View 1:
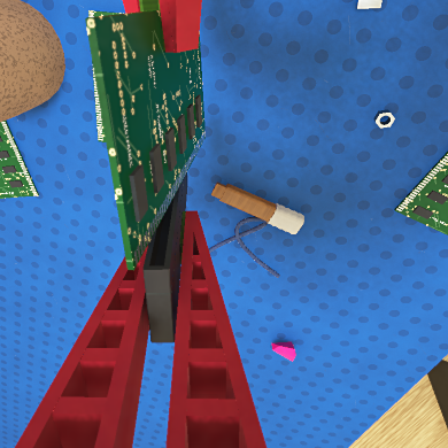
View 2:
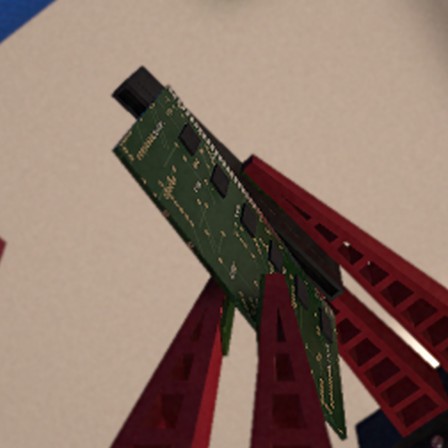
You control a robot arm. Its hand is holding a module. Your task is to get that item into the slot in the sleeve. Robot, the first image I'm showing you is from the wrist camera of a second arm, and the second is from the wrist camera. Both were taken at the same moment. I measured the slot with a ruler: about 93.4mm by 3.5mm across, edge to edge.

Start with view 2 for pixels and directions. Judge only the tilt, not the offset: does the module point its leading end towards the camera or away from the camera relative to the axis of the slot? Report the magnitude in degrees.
Towards, 1 degree
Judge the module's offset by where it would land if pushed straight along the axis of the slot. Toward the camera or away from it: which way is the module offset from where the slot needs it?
Away
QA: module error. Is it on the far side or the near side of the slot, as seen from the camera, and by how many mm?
Far side, 1 mm
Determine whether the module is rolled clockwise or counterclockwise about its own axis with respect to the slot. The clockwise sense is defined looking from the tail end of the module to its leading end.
Clockwise
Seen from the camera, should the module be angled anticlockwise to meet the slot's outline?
Yes
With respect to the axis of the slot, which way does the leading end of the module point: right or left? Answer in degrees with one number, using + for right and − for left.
1
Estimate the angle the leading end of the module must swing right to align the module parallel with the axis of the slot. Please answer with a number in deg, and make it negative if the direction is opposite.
-1
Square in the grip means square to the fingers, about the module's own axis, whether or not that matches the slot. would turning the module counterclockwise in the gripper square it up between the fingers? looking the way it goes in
no
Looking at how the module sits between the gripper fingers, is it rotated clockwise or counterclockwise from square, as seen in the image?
Counterclockwise
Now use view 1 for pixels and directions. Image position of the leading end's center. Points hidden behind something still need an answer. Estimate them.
(179, 183)
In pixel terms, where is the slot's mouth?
(171, 181)
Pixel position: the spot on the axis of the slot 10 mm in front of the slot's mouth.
(169, 155)
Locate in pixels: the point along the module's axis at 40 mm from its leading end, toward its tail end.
(167, 59)
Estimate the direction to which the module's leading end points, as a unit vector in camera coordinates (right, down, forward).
[0.08, 0.91, 0.40]
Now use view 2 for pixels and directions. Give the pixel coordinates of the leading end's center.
(256, 209)
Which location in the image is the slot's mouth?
(235, 200)
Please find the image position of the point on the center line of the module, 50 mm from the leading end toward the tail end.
(243, 302)
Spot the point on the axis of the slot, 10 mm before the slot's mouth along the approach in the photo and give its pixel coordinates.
(233, 213)
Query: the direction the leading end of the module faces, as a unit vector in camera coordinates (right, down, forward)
[0.04, -0.42, 0.91]
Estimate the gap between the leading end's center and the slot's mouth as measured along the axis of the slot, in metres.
0.002 m
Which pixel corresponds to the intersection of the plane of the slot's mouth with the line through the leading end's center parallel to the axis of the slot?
(256, 206)
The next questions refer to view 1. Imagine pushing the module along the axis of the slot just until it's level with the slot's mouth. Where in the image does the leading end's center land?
(179, 189)
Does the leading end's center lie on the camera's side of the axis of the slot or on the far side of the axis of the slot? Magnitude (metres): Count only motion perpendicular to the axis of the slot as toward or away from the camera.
Camera's side, 0.006 m
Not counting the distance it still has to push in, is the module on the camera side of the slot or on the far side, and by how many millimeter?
On the camera side, 6 mm.
